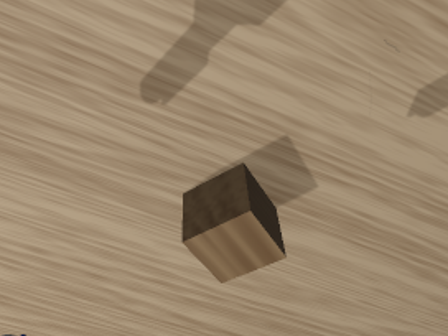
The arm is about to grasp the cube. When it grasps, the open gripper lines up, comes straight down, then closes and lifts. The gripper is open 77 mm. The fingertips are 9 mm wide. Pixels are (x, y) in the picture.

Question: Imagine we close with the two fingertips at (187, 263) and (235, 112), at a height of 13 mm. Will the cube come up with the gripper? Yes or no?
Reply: No
